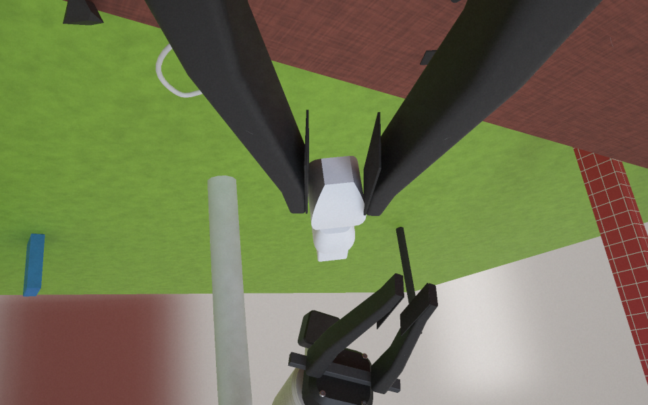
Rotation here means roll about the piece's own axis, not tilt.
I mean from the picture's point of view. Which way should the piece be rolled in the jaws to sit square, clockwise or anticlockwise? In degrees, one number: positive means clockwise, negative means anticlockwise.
8
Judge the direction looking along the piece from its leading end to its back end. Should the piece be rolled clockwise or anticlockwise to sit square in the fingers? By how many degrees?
Anticlockwise, 8°
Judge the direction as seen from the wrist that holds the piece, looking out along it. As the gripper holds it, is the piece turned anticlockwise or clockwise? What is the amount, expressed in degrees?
Anticlockwise, 8°
